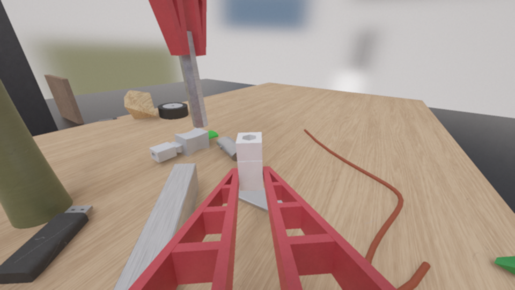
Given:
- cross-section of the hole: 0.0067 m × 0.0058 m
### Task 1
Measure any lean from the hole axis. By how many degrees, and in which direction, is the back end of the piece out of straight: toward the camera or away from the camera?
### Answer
3.8°, away from the camera
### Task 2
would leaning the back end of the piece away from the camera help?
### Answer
no
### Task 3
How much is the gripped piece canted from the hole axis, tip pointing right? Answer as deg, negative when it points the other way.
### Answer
2.0
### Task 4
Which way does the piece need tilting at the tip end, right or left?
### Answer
Left
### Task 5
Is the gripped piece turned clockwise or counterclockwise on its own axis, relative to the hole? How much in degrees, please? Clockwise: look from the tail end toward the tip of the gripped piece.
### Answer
Can't tell exactly from this view: somewhere between 39.0° clockwise and 8.0° clockwise. A closer look or another angle would help.
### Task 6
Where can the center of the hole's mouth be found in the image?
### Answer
(249, 137)
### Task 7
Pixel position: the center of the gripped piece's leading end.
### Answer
(201, 126)
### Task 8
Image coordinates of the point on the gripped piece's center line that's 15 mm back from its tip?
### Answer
(193, 88)
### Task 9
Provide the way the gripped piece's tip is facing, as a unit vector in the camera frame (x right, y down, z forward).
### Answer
[0.08, 0.92, 0.37]
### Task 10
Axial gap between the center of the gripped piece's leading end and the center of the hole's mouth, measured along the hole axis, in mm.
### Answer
6.1 mm
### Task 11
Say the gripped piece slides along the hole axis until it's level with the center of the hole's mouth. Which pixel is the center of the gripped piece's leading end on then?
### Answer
(203, 140)
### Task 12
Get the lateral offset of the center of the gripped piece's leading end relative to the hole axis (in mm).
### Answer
19.3
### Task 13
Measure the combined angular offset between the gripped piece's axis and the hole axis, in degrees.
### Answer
4.3
